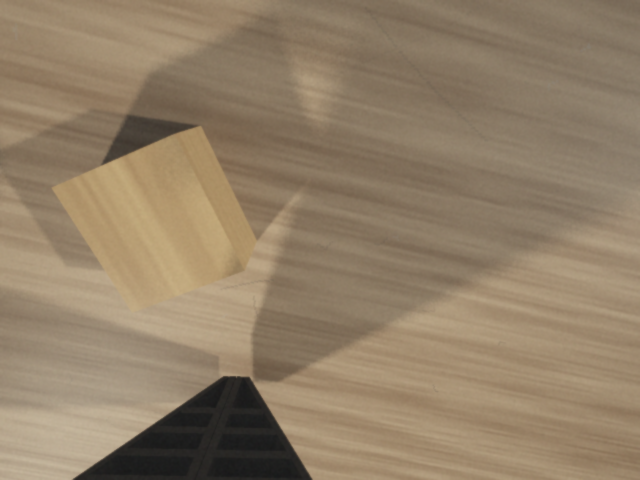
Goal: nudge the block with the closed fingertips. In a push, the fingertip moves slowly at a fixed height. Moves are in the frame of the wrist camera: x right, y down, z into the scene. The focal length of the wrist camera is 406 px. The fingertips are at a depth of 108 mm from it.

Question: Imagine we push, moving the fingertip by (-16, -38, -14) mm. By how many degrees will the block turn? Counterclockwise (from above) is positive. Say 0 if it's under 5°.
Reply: -27

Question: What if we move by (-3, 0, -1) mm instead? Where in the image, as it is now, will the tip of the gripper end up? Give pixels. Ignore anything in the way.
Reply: (226, 401)
